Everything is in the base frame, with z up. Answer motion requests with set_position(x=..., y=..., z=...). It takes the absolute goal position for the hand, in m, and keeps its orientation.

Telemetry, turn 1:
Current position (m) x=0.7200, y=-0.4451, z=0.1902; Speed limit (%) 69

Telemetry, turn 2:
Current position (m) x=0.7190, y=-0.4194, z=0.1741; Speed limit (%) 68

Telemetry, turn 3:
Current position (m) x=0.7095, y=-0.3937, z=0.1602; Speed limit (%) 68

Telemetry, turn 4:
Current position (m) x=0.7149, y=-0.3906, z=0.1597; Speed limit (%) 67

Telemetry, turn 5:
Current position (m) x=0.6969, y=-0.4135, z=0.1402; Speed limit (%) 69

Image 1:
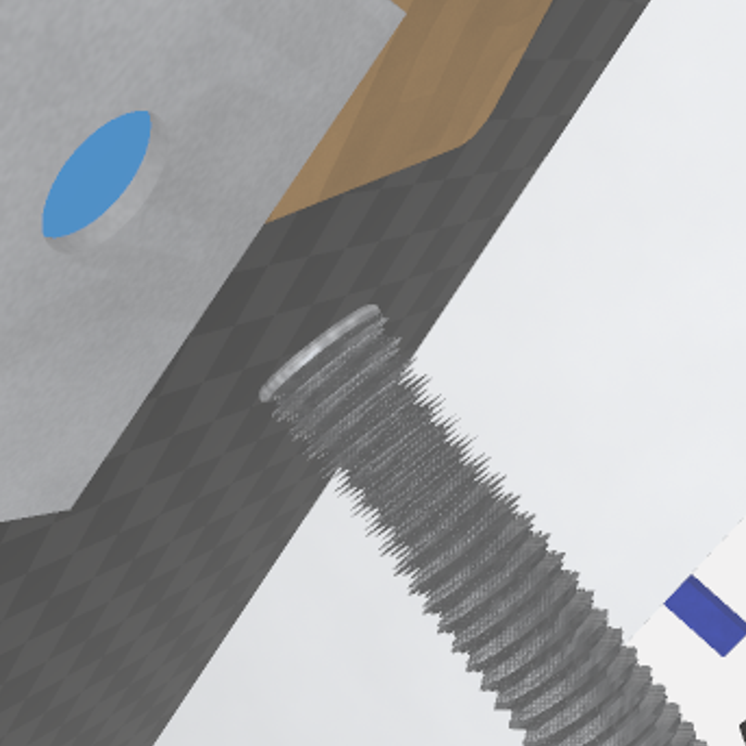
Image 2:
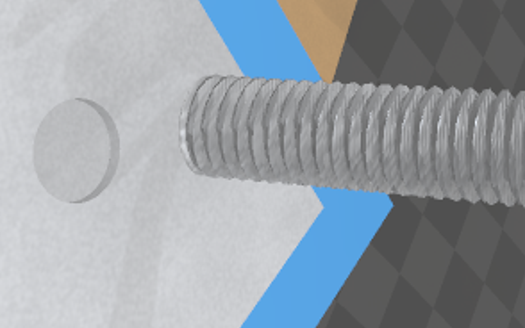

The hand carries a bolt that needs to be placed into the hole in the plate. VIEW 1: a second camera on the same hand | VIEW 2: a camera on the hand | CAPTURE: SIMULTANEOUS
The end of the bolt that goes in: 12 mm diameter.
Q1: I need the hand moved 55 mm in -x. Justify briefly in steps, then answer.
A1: Now at x=0.6969, y=-0.4135, z=0.1402
Move by x=-0.0550, y=0.0000, z=0.0000
x: 0.6969 - 0.0550 = 0.6419
y: -0.4135 + 0.0000 = -0.4135
z: 0.1402 + 0.0000 = 0.1402
Final answer: set_position(x=0.6419, y=-0.4135, z=0.1402)
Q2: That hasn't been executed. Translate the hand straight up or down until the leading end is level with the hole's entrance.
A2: set_position(x=0.6969, y=-0.4135, z=0.1200)
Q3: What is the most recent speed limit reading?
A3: 69%
